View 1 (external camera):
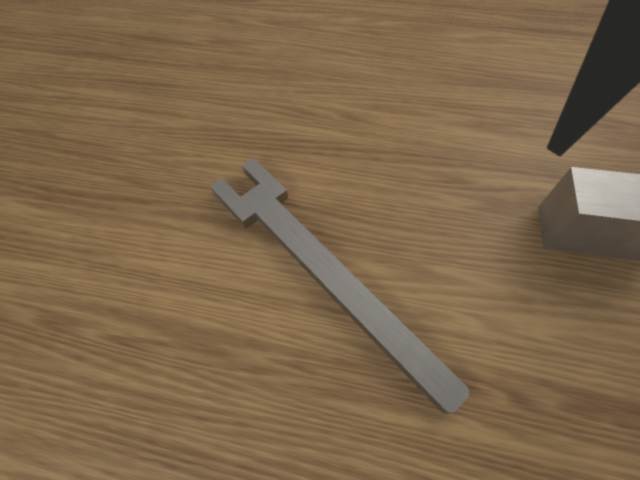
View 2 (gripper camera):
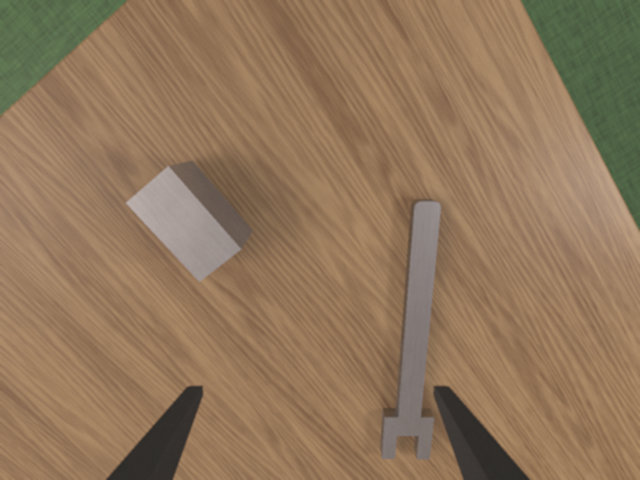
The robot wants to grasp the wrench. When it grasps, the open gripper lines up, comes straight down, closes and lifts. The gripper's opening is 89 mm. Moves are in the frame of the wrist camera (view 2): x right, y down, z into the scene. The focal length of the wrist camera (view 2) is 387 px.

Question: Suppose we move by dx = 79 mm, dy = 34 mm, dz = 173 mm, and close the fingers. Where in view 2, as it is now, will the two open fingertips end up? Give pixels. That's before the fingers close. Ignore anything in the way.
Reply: (360, 350) and (467, 350)

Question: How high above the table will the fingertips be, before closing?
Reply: 8 mm

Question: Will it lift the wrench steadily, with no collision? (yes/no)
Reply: yes

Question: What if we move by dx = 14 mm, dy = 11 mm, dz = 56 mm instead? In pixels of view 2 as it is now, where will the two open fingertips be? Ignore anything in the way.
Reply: (261, 370) and (429, 370)

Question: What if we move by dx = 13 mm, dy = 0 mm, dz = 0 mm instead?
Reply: (237, 389) and (468, 389)
